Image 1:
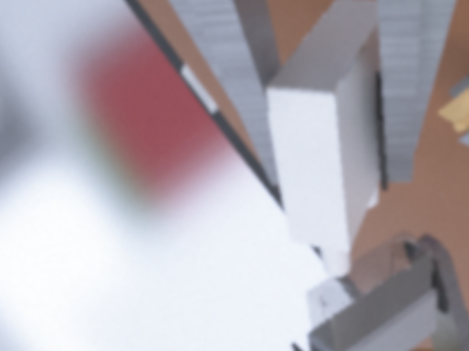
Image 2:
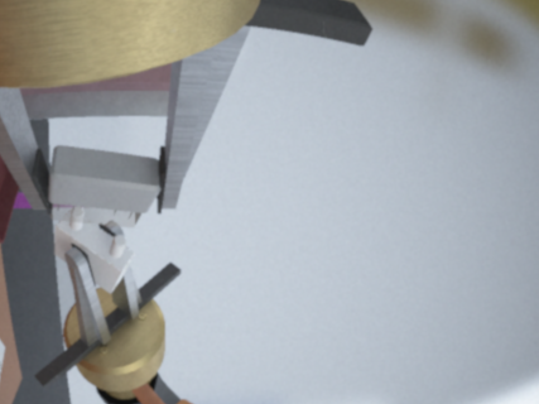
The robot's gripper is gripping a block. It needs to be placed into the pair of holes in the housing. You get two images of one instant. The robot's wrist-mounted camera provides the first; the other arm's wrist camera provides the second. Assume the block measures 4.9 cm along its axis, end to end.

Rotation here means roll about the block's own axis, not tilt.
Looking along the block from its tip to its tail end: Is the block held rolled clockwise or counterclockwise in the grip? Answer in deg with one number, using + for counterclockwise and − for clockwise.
14

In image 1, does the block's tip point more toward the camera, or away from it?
Away
